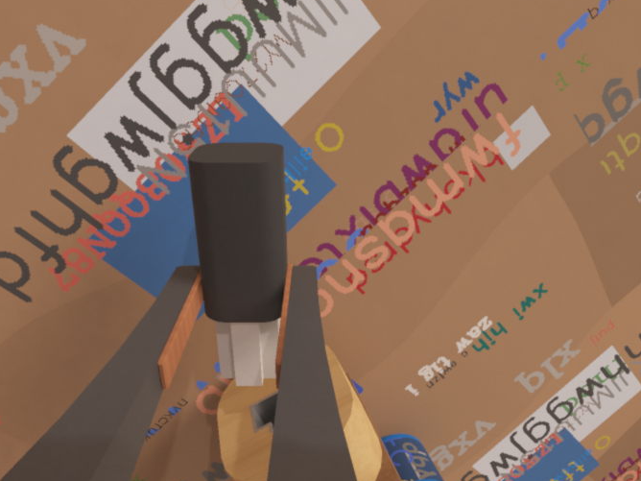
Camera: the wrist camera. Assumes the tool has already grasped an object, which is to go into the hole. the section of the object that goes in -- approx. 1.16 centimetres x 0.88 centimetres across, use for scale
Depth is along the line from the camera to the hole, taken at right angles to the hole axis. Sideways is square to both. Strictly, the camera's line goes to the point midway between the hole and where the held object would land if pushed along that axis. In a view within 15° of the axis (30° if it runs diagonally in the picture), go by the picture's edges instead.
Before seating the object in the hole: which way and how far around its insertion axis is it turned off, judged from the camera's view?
clockwise 15°
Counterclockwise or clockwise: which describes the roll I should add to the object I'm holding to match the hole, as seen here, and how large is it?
Counterclockwise, 15°.
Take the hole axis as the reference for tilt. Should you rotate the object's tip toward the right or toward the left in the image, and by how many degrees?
Toward the right, 23°
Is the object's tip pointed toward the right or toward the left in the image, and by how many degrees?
Toward the left, 23°
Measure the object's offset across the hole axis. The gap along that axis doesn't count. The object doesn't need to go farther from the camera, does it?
Yes, it does.
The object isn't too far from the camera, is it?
No, it isn't.
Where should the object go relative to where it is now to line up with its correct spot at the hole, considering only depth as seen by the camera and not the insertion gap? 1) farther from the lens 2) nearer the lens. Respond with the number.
1
